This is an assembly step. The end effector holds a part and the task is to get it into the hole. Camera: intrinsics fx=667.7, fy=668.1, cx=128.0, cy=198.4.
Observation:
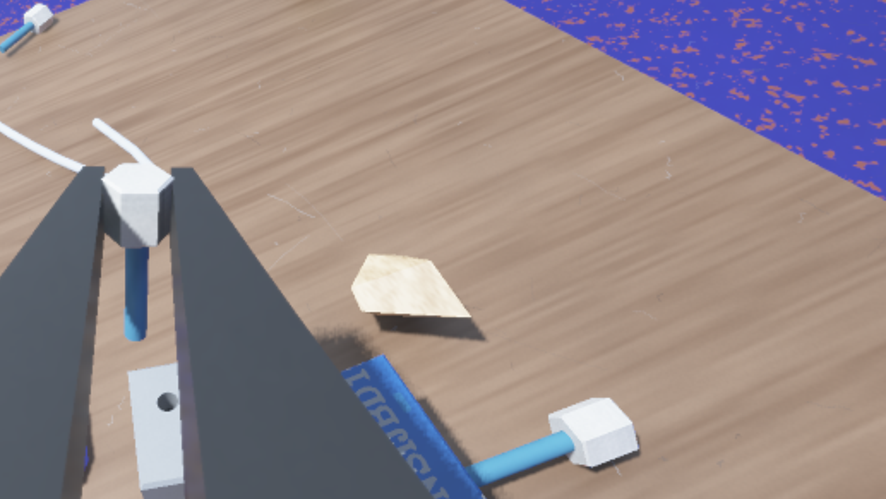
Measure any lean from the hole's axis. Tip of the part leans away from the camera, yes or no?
No
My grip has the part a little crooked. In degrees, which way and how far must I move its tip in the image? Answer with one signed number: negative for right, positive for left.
-13°
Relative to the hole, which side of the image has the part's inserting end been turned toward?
Left
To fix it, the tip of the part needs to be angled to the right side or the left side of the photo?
It needs to be angled to the right side.
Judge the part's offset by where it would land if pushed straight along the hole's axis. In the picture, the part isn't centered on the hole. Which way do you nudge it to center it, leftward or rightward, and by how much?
Rightward, 2.7 mm
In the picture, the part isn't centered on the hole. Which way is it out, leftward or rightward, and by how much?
Leftward, 2.7 mm
